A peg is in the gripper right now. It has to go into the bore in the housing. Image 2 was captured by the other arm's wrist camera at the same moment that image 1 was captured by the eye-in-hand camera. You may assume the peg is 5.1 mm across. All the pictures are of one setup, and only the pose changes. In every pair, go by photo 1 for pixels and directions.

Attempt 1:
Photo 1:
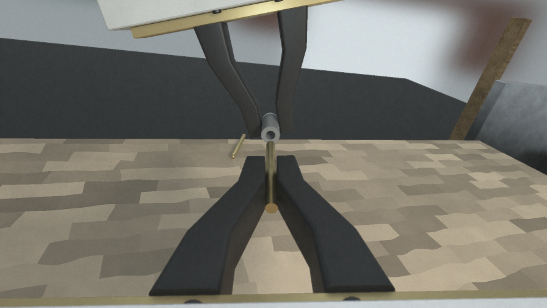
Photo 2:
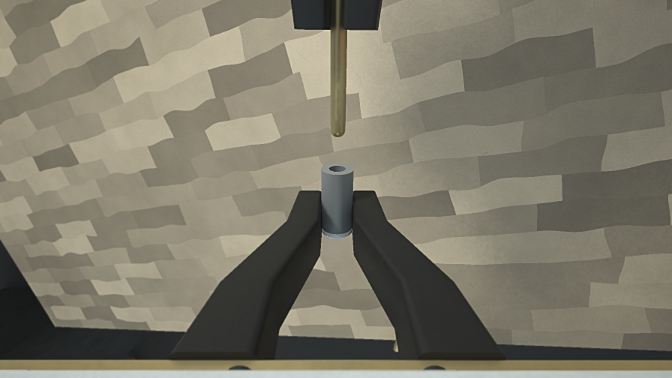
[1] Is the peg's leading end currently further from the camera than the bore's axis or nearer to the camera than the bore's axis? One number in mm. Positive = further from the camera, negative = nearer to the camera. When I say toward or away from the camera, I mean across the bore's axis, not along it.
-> 0.0

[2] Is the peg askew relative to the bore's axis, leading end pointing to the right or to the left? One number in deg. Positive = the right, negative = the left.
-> 0

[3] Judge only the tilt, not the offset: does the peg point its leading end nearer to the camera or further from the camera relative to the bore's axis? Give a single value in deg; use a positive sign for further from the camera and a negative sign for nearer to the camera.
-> 0

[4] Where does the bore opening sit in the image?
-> [270, 135]

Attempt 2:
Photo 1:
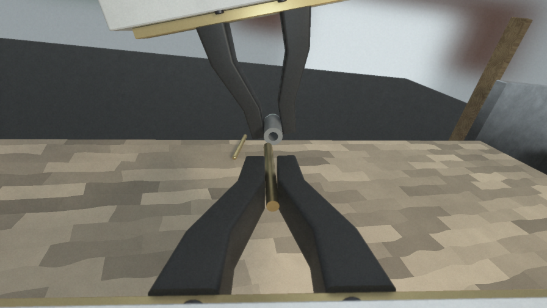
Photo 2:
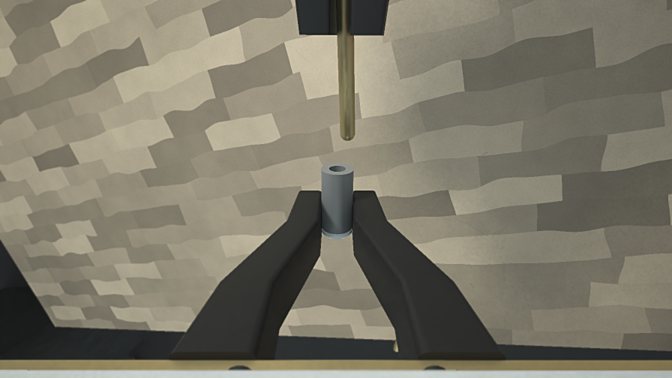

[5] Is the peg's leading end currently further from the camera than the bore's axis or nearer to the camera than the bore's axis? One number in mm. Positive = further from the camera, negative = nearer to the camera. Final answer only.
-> 1.1

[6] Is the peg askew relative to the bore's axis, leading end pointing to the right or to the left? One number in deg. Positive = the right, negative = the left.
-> -2

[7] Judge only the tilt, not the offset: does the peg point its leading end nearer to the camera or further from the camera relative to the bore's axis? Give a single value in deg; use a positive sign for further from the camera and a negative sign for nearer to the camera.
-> 2

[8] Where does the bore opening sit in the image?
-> [273, 136]
